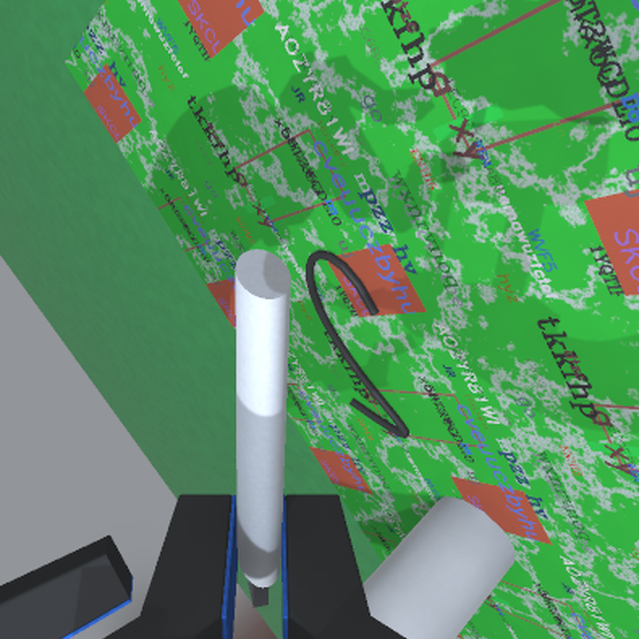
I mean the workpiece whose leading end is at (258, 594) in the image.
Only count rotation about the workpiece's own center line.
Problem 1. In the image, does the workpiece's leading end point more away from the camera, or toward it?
away
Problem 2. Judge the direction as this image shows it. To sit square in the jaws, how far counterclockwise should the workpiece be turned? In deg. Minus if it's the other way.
-12
